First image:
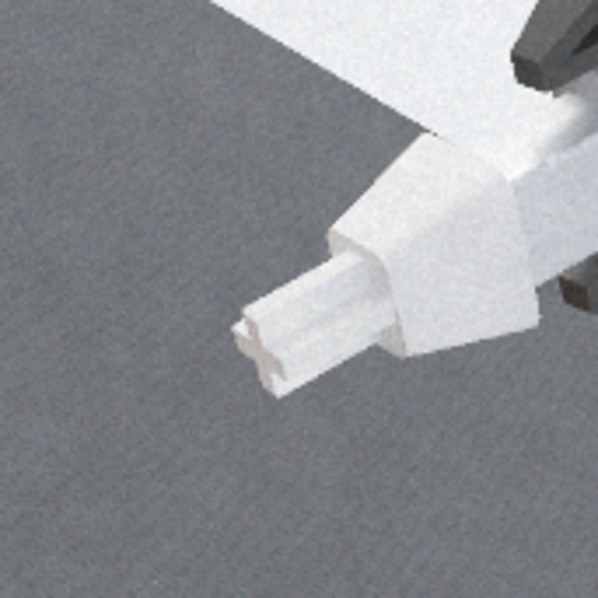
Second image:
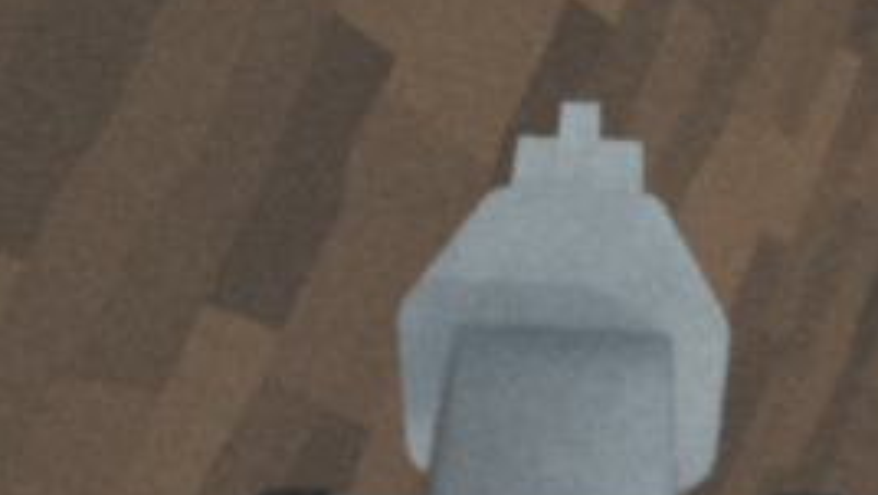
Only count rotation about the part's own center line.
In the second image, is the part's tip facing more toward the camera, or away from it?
away
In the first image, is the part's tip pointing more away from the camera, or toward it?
toward
